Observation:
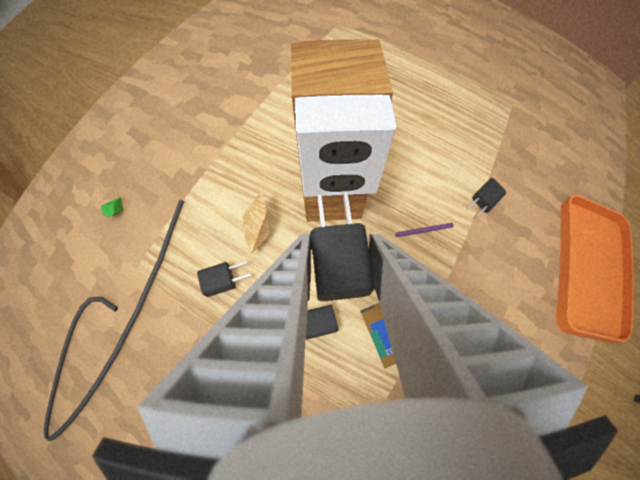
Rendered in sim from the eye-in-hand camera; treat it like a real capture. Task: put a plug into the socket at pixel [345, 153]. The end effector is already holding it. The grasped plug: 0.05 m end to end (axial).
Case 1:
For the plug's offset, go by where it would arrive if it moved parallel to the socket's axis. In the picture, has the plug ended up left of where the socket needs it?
Yes

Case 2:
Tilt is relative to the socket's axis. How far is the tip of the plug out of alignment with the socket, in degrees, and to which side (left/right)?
3 degrees, left

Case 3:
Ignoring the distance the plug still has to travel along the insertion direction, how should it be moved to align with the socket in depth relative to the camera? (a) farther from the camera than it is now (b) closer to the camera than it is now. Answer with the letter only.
a

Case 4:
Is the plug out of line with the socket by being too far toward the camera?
Yes

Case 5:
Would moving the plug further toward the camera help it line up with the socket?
No
